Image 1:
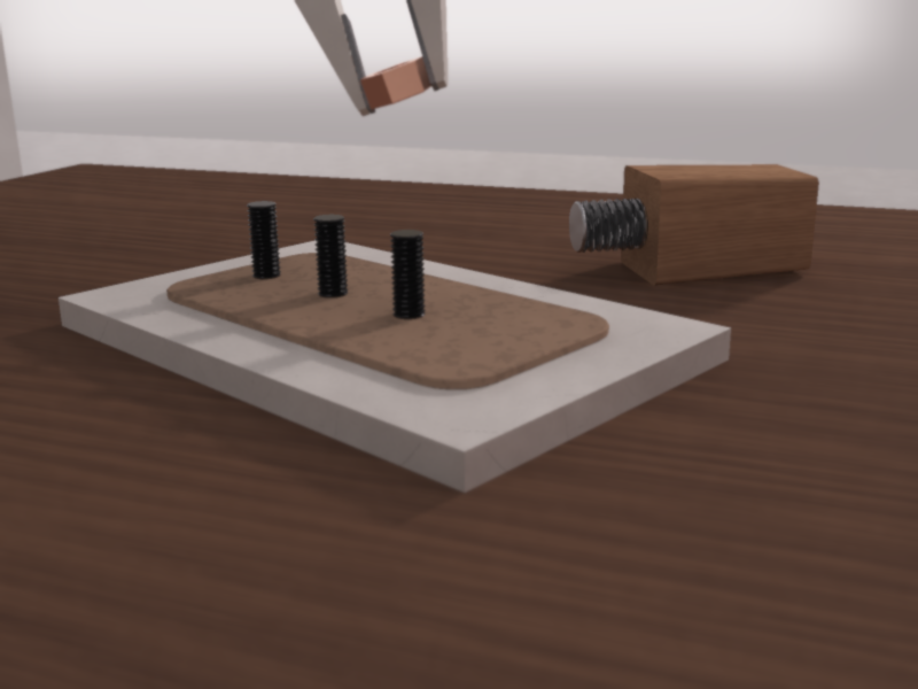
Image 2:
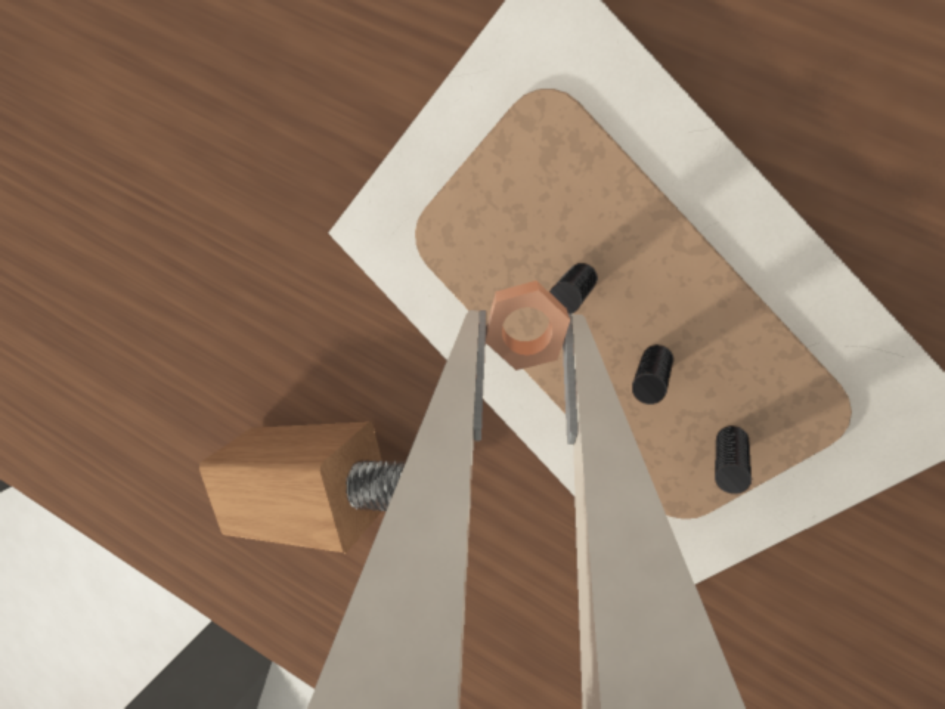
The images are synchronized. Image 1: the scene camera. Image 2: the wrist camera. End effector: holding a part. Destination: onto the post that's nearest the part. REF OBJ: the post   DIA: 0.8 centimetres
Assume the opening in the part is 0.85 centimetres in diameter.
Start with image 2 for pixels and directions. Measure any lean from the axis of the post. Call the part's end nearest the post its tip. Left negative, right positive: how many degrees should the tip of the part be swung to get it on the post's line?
19°
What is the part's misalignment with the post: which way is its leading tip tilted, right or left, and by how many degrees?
Left, 19 degrees
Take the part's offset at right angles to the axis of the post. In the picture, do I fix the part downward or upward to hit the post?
Fix it downward in the picture.
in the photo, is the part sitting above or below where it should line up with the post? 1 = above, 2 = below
1
